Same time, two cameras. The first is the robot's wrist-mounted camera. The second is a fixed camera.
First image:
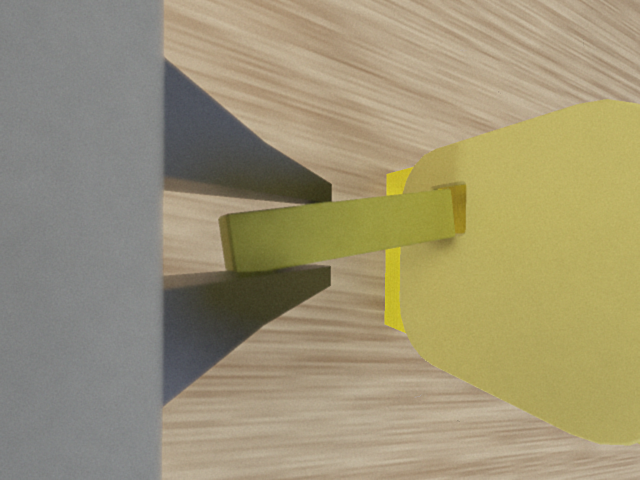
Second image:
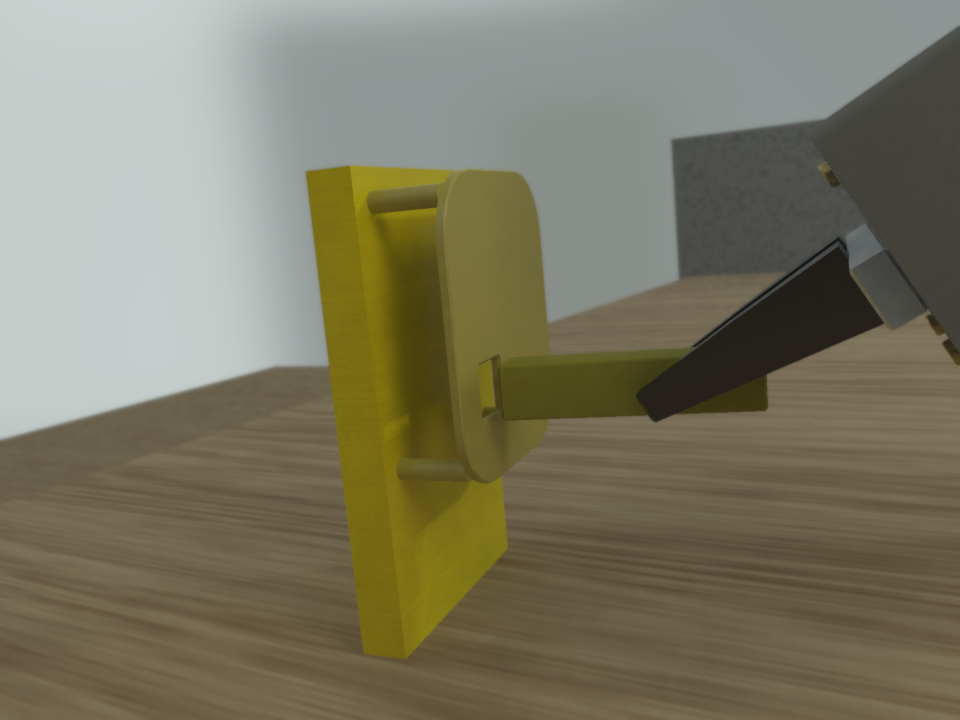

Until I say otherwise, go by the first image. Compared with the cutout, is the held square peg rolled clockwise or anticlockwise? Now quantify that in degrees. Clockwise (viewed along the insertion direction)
0°
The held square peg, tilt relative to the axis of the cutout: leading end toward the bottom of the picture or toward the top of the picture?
up
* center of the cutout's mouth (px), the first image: [446, 209]
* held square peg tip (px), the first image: [437, 213]
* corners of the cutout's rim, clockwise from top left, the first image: [430, 188], [464, 183], [463, 233], [430, 233]
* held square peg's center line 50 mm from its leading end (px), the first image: [257, 240]
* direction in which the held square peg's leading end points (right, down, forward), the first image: [0.91, -0.14, 0.38]
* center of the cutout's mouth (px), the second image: [491, 389]
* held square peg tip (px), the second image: [505, 388]
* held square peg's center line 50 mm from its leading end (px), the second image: [731, 378]
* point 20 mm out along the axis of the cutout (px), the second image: [575, 388]
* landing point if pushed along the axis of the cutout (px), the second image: [493, 388]
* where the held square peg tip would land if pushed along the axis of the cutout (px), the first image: [445, 214]
